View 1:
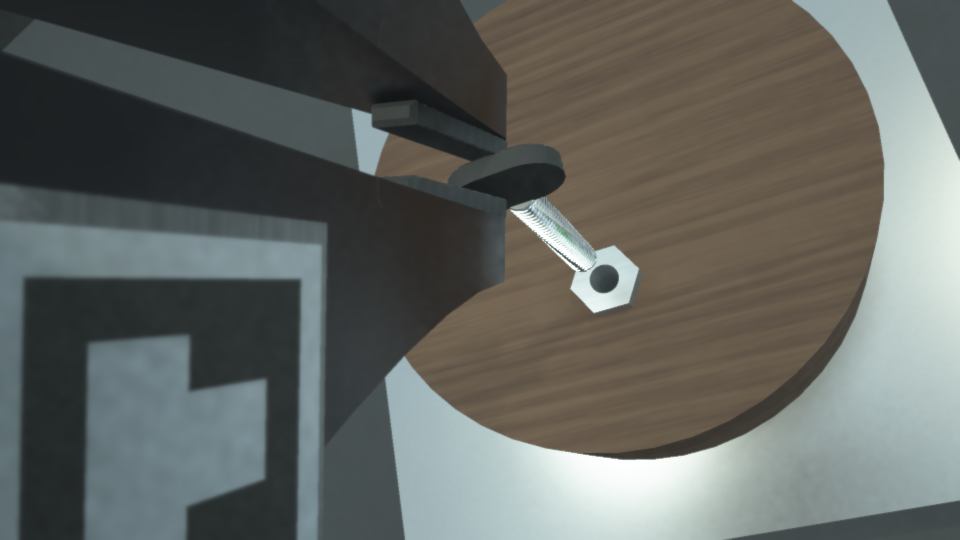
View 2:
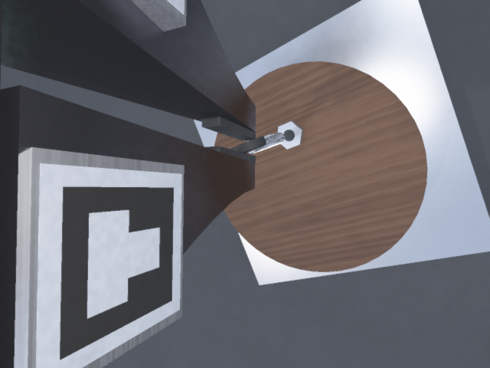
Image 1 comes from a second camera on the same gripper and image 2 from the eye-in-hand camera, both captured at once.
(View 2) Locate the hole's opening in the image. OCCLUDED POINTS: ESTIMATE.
(289, 135)

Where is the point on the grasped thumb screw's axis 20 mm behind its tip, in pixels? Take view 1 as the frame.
(536, 211)

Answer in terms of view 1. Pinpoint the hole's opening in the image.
(604, 278)

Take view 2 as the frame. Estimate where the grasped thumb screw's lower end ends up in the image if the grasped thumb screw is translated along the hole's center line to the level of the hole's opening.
(288, 135)

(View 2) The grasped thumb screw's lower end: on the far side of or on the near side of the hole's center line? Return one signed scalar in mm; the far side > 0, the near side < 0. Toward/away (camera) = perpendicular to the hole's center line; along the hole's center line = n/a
0.0

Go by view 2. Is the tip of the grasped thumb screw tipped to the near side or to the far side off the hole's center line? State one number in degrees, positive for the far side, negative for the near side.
0

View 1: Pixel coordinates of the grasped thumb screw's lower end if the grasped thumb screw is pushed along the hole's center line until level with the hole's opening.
(604, 279)

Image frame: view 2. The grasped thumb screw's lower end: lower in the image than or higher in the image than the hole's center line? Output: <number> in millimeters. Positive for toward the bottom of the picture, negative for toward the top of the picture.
-0.2

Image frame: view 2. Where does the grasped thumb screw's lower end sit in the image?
(279, 137)

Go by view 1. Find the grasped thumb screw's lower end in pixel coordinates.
(583, 259)

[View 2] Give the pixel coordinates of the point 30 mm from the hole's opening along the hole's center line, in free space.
(260, 144)

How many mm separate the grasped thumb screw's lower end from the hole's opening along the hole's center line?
11.5 mm
